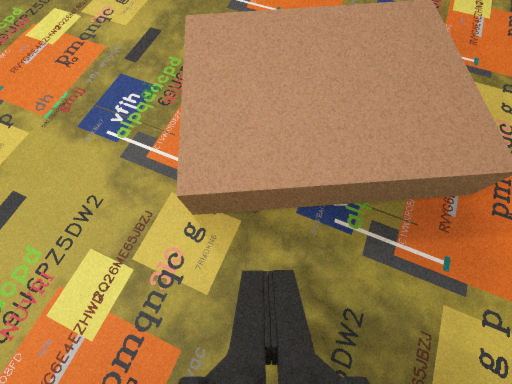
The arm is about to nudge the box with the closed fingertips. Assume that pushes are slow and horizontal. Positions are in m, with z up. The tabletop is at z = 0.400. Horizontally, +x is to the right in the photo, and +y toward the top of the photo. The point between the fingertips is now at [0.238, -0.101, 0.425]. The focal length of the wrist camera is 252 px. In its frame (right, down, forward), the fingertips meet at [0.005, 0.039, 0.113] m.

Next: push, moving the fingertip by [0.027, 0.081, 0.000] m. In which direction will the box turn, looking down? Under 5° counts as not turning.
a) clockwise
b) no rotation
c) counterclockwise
b
